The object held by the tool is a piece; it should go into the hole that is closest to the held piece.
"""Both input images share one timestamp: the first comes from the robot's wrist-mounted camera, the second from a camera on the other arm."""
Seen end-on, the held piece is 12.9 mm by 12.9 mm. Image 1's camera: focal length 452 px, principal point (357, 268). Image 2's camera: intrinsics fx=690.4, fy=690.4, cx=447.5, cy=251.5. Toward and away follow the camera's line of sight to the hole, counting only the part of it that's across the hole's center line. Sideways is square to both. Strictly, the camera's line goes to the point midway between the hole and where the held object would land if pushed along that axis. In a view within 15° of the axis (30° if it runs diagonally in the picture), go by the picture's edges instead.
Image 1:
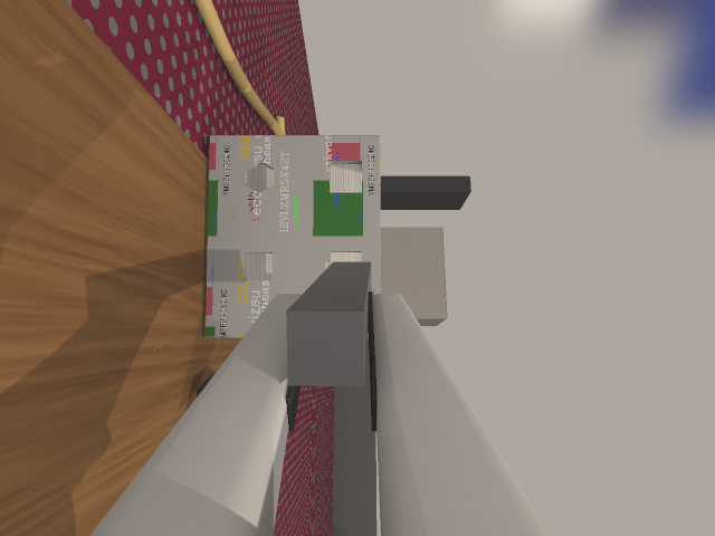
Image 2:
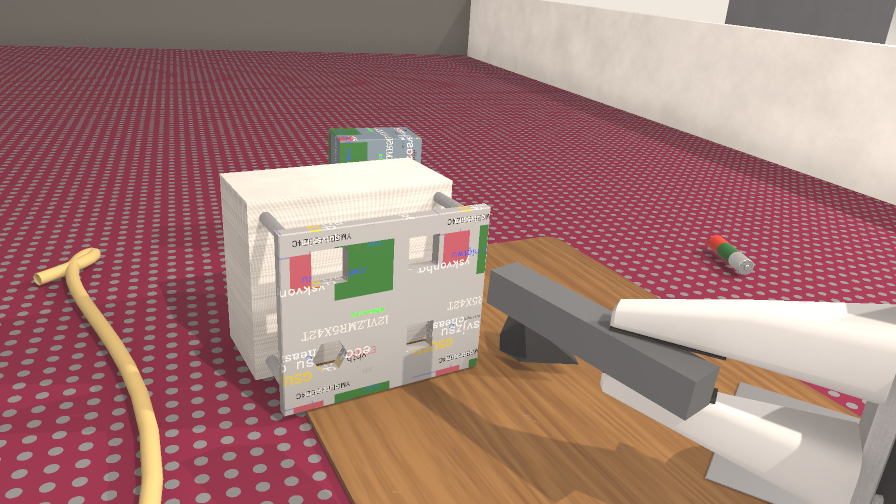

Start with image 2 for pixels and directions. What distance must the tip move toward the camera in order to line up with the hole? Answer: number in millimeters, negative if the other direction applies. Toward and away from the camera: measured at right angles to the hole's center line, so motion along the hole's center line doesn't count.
4.1
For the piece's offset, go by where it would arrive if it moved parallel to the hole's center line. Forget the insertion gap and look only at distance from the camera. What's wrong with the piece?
Too far from the camera.
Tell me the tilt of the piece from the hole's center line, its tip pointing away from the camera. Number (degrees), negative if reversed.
-10
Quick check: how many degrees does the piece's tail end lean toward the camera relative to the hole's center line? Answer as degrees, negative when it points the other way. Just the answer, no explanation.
-10
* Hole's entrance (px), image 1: (345, 266)
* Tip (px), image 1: (352, 280)
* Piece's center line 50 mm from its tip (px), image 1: (340, 311)
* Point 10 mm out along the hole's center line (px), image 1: (345, 264)
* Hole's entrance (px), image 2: (424, 251)
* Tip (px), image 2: (501, 282)
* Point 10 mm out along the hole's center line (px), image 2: (436, 260)
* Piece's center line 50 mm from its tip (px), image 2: (616, 345)
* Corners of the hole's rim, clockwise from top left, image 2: (409, 238), (439, 233), (437, 264), (408, 269)
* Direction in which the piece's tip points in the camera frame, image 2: [-0.65, -0.36, 0.66]
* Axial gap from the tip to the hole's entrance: 42.8 mm
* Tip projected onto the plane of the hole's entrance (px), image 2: (441, 241)
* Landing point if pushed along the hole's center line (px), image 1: (353, 284)
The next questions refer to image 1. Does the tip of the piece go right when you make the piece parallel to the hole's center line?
No
